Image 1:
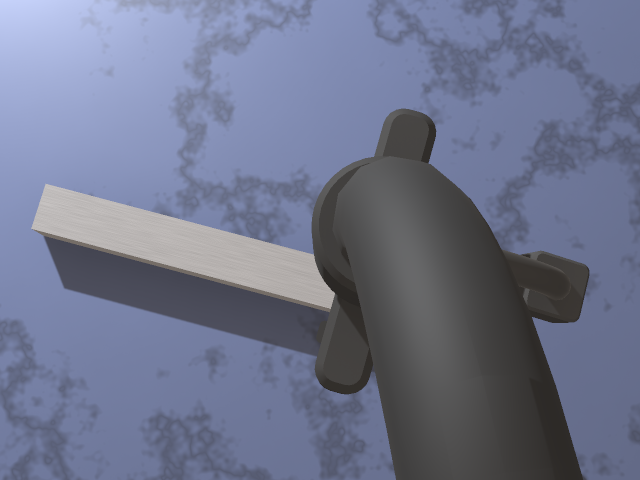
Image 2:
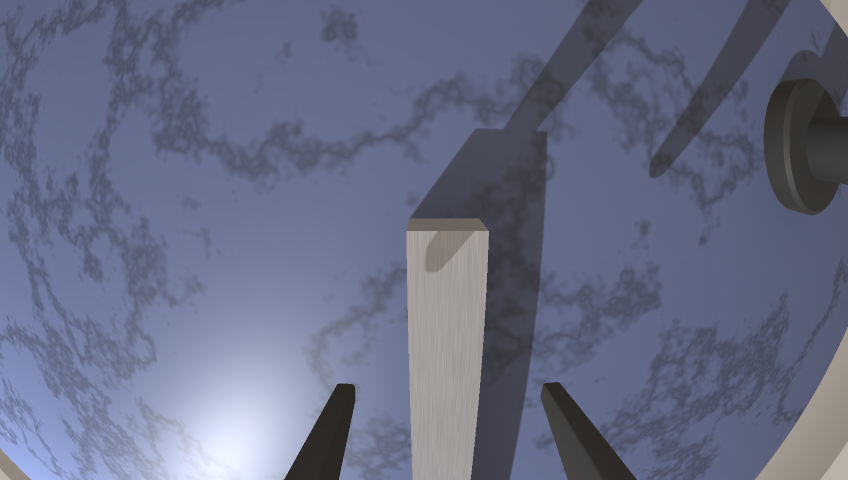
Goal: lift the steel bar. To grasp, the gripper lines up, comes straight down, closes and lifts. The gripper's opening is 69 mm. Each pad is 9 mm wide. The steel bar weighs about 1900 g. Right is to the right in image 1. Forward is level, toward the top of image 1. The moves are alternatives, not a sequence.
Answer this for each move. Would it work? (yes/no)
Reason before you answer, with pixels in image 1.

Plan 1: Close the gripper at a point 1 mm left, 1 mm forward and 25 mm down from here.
Open fingertips: (346, 342) and (374, 240)
Their height above the table: 31 mm
Way in: clear.
Between the pads: nothing. They close 3 mm short of it.
Answer: no

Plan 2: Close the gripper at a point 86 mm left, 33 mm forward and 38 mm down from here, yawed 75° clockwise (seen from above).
Open fingertips: (181, 244) and (283, 245)
Their height above the table: 17 mm
Way in: a finger hits the steel bar at (177, 236).
Answer: no
